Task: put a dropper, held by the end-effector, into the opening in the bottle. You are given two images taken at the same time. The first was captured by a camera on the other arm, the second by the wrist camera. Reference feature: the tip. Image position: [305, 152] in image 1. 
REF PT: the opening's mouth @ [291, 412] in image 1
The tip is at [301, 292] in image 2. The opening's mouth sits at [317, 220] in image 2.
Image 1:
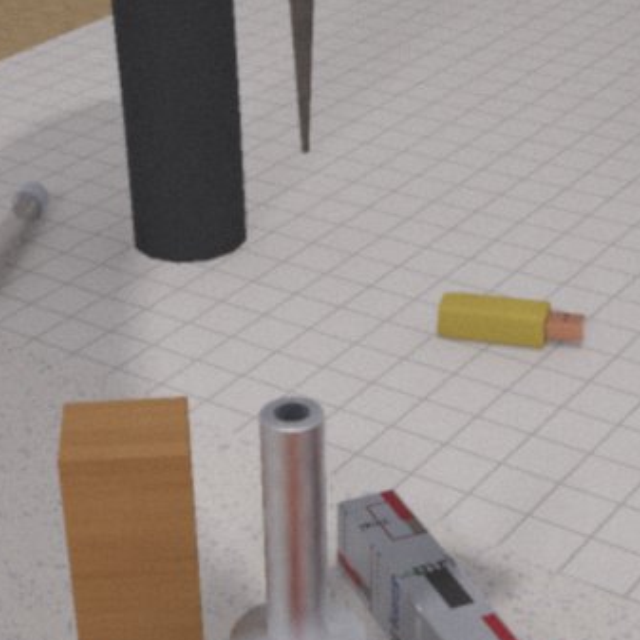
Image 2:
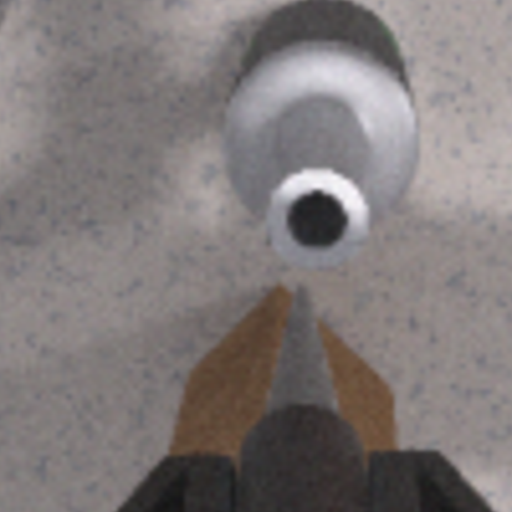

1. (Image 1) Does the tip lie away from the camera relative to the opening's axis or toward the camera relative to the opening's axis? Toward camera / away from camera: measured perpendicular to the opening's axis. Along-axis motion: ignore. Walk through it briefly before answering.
Tip at [305, 152], opening at [291, 412]
Gap along the axis ≈ 50.5 mm
Pushed straight in, it lands at [311, 417]
Its miss has a component of 5.7 px toward the camera
Scale that way ≈ 2.91 px/mm
Offset = 5.7 / 2.91 = 2.0 mm
Answer: toward

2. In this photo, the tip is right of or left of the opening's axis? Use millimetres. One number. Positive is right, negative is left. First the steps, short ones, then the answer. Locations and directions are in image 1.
Tip at [305, 152], opening at [291, 412]
Gap along the axis ≈ 50.5 mm
Pushed straight in, it lands at [311, 417]
Its miss has a component of 19.3 px right
Scale that way ≈ 5.59 px/mm
Offset = 19.3 / 5.59 = 3.5 mm
Answer: 3.5

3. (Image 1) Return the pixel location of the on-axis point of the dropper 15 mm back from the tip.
[303, 63]

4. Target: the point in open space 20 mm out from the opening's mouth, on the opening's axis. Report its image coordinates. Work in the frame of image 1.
[288, 313]

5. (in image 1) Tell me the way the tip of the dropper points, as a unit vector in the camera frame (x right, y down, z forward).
[0.06, 0.85, 0.52]

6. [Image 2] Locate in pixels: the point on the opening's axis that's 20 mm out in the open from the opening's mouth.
[315, 259]

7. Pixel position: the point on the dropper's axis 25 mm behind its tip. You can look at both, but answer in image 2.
[302, 368]

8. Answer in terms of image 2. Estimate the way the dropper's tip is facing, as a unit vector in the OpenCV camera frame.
[0.01, -0.26, 0.97]

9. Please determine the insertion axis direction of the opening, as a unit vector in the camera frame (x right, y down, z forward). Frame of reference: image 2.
[0.03, -0.27, 0.96]

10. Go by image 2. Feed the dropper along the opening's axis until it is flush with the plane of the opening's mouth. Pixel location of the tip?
[309, 185]

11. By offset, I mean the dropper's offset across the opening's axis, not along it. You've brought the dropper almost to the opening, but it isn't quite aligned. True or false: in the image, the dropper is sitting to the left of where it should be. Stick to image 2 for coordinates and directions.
True

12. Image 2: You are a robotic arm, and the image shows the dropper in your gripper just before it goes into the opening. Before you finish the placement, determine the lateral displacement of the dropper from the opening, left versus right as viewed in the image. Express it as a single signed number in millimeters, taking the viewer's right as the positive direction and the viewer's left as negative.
-0.9 mm
